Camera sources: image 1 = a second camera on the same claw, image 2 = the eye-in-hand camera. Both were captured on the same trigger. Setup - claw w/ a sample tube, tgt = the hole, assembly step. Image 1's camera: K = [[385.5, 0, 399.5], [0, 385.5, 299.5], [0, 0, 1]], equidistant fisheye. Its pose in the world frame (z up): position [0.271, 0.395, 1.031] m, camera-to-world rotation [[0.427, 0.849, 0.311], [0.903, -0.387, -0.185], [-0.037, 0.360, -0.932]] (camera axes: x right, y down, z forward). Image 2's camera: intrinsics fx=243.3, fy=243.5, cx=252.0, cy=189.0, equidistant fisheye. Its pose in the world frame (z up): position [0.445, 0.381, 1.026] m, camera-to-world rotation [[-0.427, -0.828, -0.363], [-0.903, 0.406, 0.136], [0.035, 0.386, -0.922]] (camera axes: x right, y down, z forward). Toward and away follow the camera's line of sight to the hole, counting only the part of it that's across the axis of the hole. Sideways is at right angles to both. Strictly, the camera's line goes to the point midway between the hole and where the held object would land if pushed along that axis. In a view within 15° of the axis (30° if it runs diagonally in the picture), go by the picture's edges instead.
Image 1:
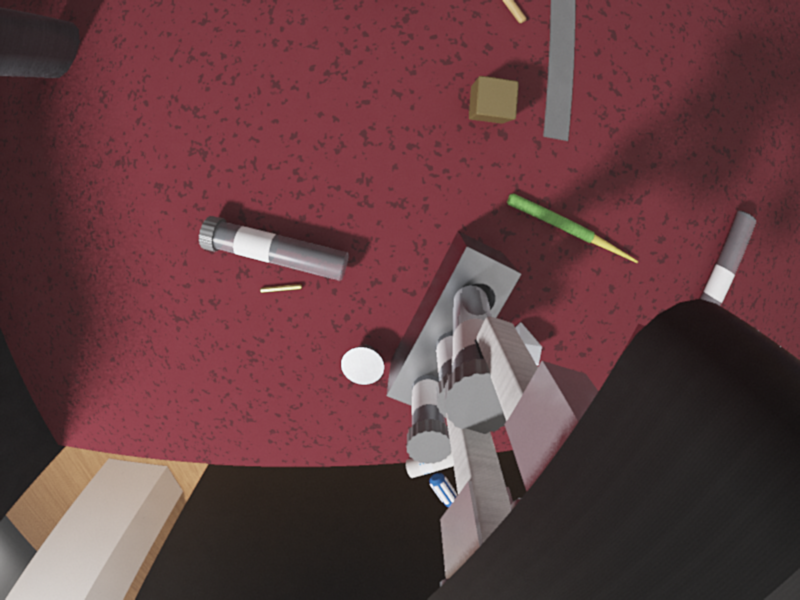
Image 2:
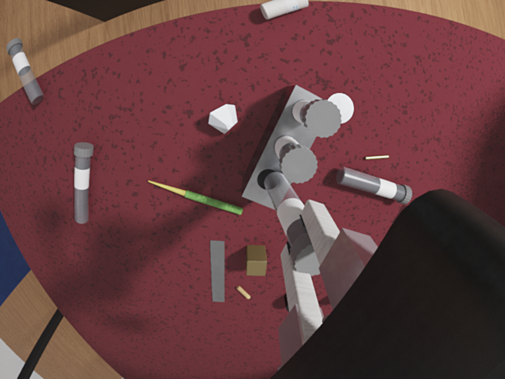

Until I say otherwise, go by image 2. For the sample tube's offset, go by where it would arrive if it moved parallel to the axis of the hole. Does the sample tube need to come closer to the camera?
Yes.
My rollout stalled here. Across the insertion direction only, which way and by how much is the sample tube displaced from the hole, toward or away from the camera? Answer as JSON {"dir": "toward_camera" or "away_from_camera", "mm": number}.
{"dir": "away_from_camera", "mm": 2.2}
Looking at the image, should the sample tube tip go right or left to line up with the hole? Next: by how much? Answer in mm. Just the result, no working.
Left, 5.4 mm
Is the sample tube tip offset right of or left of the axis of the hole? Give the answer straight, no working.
Right
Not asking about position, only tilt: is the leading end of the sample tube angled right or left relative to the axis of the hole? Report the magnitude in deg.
Left, 5°
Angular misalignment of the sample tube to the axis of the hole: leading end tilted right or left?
Left
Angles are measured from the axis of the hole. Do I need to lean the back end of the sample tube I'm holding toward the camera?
Yes.
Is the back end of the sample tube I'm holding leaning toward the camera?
No.
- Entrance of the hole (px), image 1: (478, 299)
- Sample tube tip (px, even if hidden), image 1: (470, 301)
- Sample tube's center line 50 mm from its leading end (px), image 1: (474, 335)
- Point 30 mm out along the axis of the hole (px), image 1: (487, 319)
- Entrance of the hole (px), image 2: (268, 179)
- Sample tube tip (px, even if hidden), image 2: (274, 181)
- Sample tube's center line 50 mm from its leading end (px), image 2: (289, 208)
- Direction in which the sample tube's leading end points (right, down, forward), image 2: [-0.13, -0.42, 0.90]
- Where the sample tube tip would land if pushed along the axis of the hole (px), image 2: (274, 180)
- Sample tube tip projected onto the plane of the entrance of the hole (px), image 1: (469, 298)
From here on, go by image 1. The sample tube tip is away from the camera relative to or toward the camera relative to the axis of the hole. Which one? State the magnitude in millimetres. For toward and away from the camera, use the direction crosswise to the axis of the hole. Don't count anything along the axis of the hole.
Toward, 2.8 mm
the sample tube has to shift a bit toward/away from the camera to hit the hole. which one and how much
away, 2.8 mm
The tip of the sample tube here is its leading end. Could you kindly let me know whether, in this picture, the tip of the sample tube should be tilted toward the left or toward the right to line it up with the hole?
The tip should be tilted toward the left.
